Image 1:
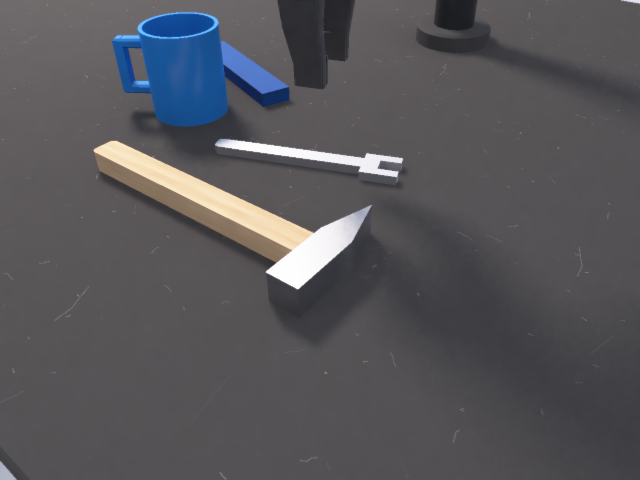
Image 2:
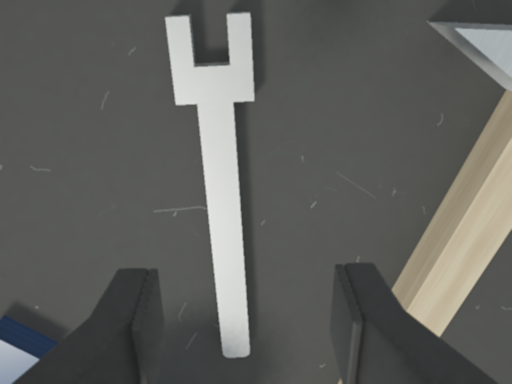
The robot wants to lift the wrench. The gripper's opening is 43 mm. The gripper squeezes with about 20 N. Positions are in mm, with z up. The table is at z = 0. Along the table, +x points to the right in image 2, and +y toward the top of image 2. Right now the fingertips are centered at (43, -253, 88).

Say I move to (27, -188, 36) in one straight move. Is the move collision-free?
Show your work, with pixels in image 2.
Path of the gripper's tip: (247, 300) to (186, 9)
Height above the table: 88 mm to 36 mm
Nothing is in the way.
Answer: Yes.

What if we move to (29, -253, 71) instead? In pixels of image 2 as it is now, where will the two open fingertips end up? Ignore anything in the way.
(121, 266) and (272, 263)

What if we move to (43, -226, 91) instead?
(149, 216) and (343, 211)

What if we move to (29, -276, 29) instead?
(154, 251) and (263, 249)

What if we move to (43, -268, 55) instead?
(182, 274) and (310, 271)

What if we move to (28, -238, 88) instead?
(93, 254) and (274, 249)

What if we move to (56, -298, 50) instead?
(222, 330) and (337, 327)

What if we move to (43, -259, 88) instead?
(164, 320) and (330, 315)
